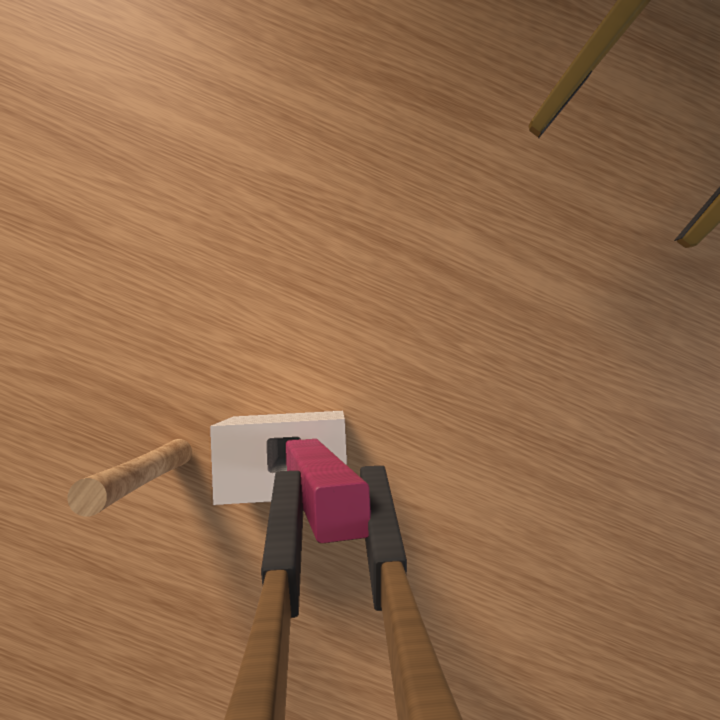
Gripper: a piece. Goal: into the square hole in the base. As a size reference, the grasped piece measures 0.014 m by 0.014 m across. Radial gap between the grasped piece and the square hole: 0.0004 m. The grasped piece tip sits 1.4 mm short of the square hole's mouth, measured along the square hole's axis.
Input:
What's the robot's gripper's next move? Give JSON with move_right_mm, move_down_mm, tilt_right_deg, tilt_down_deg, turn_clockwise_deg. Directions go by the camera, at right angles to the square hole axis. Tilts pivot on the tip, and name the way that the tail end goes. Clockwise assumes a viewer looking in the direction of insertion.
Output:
{"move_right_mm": -7.9, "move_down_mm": -0.3, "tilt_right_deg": -11, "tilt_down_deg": 0, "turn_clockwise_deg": 0}
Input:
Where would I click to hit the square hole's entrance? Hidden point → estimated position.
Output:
[284, 454]
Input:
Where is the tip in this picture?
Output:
[303, 456]
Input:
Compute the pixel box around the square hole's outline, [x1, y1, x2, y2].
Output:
[266, 436, 303, 473]
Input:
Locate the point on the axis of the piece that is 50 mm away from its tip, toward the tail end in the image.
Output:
[321, 482]
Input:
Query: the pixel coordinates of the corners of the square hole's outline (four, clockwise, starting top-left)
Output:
[266, 438], [301, 436], [303, 471], [267, 473]
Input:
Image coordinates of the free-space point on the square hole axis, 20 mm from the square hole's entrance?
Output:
[278, 463]
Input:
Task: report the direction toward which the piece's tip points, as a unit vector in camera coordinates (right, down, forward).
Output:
[-0.23, 0.03, 0.97]
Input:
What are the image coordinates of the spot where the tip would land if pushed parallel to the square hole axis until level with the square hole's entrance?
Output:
[303, 455]
